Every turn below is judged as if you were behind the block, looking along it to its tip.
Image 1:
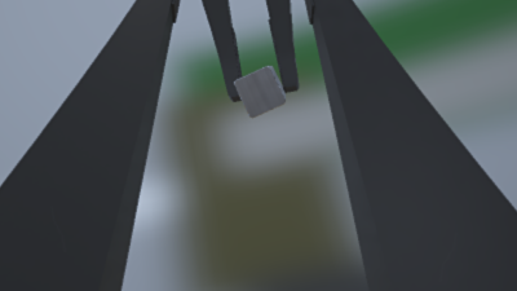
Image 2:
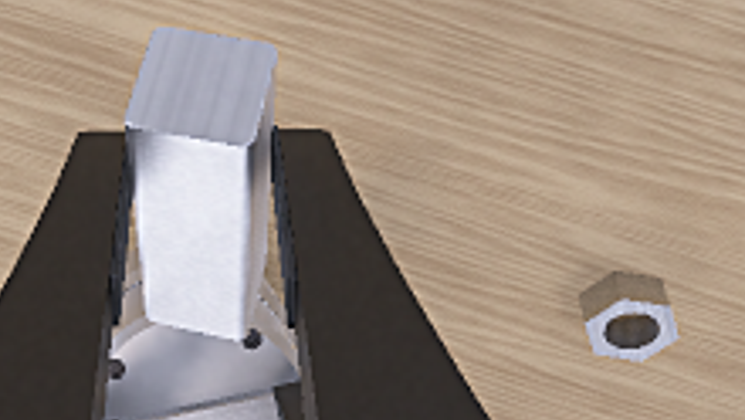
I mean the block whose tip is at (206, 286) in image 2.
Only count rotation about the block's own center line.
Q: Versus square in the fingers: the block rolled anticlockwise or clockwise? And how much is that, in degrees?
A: Clockwise, 13°

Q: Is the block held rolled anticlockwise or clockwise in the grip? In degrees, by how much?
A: Clockwise, 13°
